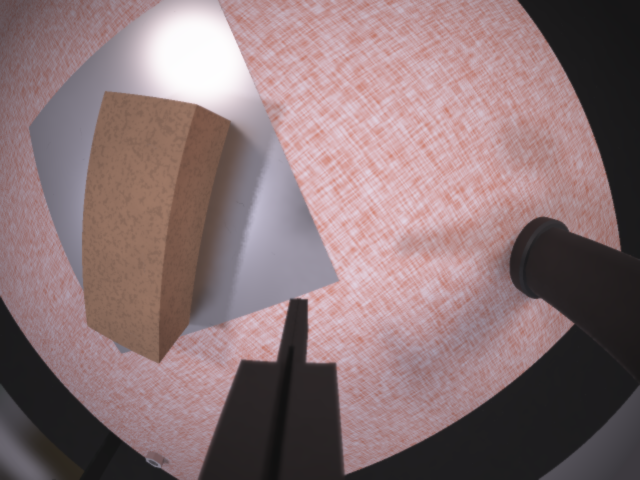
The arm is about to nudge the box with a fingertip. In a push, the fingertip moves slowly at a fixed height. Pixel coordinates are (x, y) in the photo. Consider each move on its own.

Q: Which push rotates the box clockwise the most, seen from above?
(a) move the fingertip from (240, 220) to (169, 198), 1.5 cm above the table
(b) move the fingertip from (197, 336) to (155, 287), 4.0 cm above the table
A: (b)

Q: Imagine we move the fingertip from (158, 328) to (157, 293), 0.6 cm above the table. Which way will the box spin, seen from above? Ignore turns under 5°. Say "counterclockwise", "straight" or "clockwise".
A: straight

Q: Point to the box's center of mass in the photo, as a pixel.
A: (143, 228)

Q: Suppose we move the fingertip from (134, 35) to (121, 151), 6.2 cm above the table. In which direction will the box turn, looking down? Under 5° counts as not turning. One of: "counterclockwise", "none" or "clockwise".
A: none

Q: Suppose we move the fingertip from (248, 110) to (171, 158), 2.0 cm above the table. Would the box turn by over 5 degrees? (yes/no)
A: yes

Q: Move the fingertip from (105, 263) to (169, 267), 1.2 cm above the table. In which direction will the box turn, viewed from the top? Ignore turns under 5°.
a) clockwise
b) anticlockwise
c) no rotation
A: b

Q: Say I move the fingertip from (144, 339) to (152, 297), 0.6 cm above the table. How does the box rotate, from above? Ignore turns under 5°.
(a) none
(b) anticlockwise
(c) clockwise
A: a

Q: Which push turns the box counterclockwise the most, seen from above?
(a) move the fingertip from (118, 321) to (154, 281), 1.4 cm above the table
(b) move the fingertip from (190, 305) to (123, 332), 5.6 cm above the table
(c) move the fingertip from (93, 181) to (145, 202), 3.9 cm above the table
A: (a)
